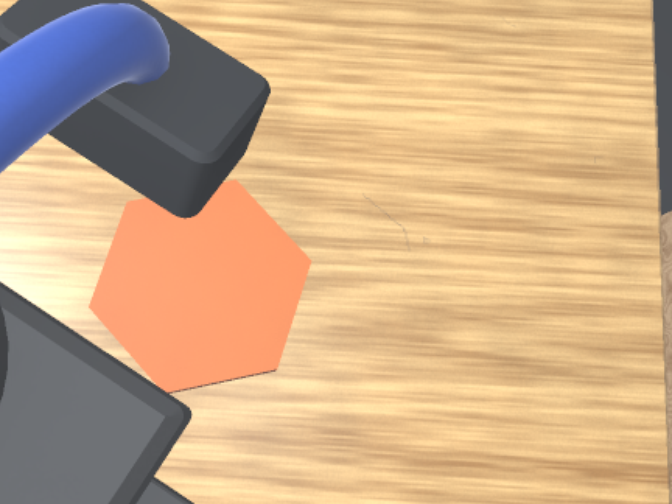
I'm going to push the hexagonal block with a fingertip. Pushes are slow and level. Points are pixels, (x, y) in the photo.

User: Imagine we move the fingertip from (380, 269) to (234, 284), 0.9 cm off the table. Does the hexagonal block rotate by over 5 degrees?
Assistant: No.
